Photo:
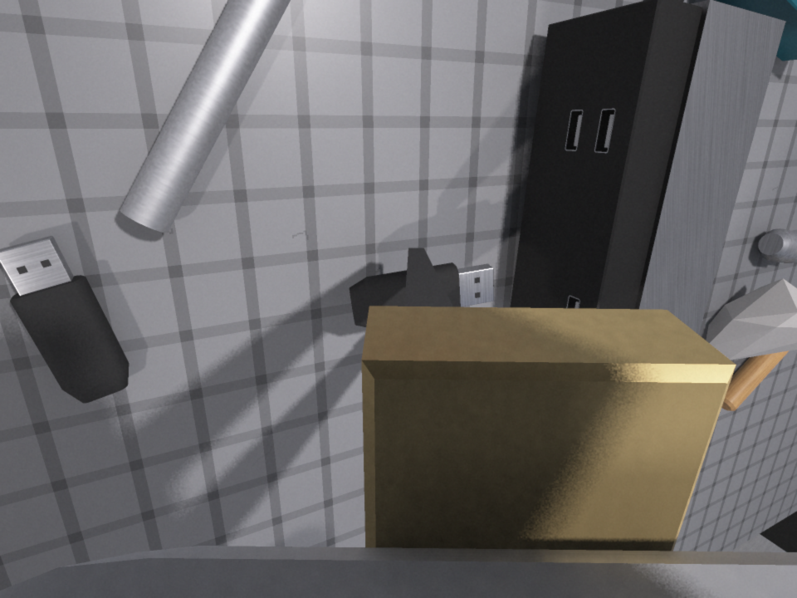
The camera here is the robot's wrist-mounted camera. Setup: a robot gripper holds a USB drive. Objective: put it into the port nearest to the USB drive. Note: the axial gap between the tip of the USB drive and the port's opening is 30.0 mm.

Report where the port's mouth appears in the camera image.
(571, 314)

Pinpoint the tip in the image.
(491, 282)

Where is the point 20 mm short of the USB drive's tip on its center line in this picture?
(433, 292)

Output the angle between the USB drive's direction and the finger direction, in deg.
78.6 deg

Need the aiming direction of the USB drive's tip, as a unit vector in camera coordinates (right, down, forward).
[0.98, -0.17, 0.14]

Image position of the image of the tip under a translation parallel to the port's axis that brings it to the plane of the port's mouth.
(559, 275)

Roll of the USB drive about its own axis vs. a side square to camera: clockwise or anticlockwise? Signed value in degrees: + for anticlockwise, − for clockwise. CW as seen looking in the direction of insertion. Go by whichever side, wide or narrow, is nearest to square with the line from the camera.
-24.8

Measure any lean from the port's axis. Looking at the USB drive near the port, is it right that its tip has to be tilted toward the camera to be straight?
No

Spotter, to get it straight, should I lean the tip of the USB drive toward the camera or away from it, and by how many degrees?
Away from the camera, 17.7°

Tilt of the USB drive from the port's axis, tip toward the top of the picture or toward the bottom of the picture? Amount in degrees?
Up, 2.9 deg

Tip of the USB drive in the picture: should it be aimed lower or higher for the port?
lower

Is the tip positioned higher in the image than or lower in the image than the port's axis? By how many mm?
Higher, 14 mm

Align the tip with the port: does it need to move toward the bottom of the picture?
Yes

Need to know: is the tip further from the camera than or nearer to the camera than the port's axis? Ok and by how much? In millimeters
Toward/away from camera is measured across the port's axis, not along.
Further, 3 mm

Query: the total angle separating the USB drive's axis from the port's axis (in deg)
17.9 deg
